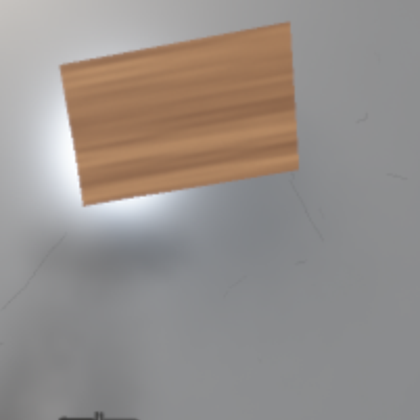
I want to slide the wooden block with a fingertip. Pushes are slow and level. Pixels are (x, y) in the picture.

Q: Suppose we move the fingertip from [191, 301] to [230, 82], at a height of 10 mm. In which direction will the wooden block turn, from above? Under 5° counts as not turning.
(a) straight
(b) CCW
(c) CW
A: b

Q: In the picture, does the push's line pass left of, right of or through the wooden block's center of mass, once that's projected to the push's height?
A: Right of it

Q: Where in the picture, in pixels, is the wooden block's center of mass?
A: [171, 123]

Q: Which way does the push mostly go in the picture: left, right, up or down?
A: up
